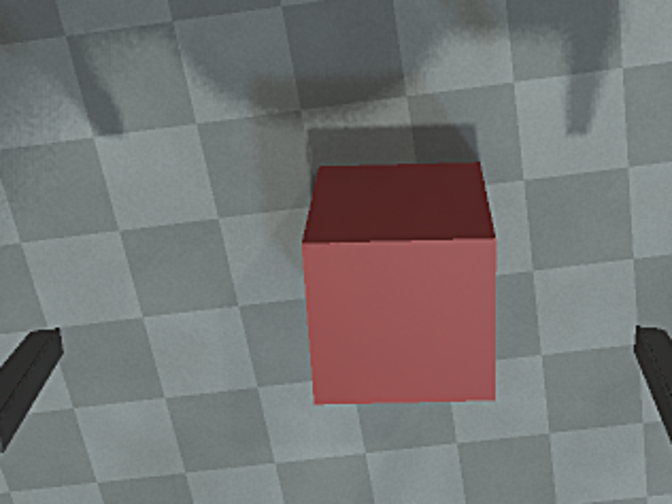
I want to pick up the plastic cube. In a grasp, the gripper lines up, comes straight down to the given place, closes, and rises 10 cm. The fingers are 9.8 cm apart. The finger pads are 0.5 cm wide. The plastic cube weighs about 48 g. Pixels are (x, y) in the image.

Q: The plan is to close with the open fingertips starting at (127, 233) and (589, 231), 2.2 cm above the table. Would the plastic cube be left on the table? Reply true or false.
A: false
